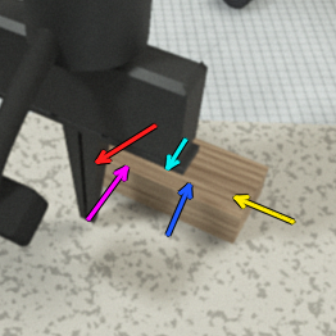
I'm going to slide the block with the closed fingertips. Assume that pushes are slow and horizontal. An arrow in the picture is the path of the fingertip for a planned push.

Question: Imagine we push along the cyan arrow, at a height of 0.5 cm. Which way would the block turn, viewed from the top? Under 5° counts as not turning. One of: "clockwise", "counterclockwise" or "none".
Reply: counterclockwise
